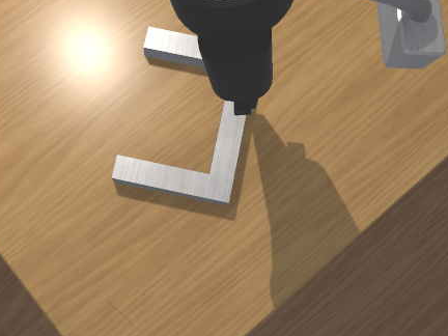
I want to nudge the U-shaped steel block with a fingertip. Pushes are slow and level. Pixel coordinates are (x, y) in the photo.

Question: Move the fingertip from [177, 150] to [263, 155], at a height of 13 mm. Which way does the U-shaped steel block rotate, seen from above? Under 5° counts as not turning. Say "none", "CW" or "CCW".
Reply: CCW
